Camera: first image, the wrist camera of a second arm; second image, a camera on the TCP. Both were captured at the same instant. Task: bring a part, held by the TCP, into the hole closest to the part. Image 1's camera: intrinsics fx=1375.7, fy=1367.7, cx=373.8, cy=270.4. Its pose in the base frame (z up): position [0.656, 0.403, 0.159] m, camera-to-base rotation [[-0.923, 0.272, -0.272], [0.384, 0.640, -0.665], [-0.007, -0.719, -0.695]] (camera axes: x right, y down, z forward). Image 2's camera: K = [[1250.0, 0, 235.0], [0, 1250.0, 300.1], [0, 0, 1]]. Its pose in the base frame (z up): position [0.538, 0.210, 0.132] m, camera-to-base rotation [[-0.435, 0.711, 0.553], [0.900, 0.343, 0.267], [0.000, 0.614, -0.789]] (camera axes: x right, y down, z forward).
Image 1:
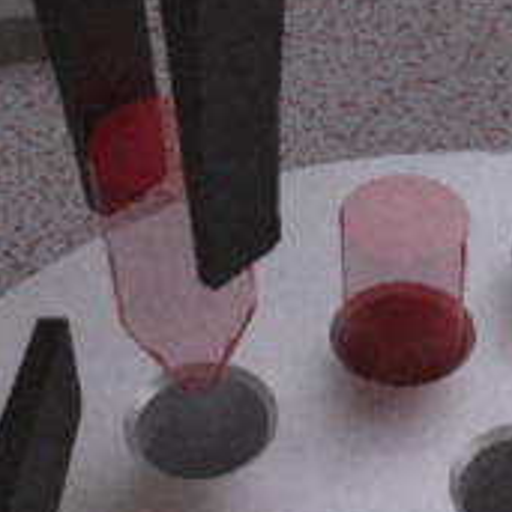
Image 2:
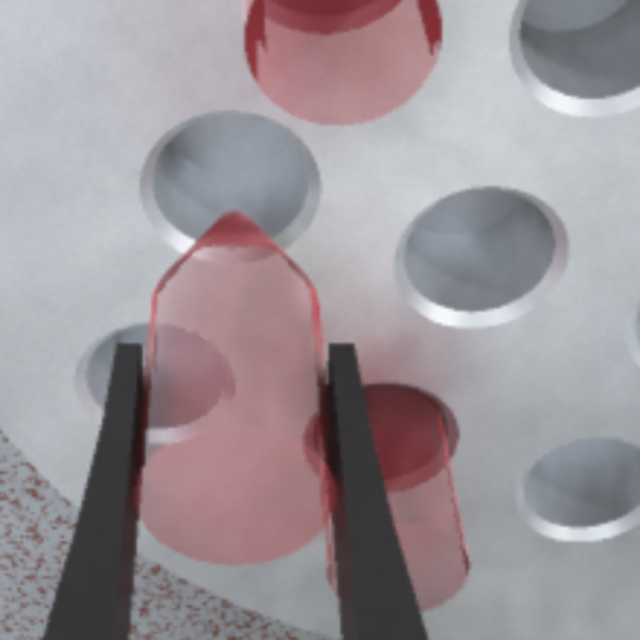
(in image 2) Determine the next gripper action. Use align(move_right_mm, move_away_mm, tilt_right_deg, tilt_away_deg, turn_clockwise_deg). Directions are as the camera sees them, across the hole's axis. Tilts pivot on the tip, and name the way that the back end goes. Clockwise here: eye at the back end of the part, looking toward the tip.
align(-0.6, 0.0, 0, 0, 0)
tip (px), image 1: (198, 385)
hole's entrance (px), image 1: (201, 419)
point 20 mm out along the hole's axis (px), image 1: (189, 338)
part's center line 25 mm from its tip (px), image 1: (183, 276)
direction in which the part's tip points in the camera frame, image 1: [0.00, 0.72, 0.70]
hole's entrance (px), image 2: (230, 190)
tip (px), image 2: (234, 226)
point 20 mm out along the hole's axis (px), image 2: (229, 273)
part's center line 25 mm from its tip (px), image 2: (235, 341)
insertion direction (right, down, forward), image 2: [0.00, -0.61, 0.79]
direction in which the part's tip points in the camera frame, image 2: [0.00, -0.61, 0.79]
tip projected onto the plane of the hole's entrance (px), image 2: (234, 190)
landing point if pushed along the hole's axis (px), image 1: (204, 420)
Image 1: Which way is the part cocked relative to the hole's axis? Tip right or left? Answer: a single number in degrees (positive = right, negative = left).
0
